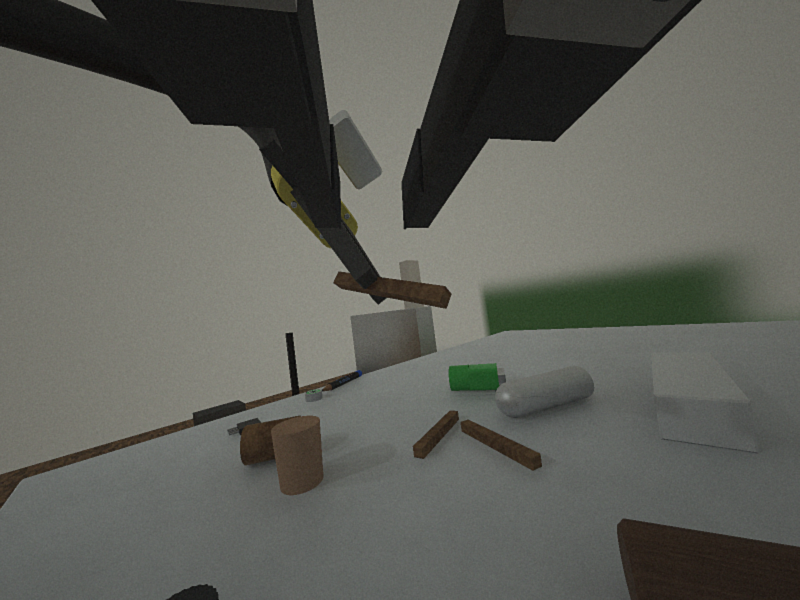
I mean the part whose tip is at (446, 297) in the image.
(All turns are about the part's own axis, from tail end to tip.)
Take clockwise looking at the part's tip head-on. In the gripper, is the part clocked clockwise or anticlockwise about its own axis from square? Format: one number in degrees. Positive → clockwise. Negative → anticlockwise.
-9

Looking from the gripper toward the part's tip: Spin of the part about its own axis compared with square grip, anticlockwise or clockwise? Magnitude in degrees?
Clockwise, 9°
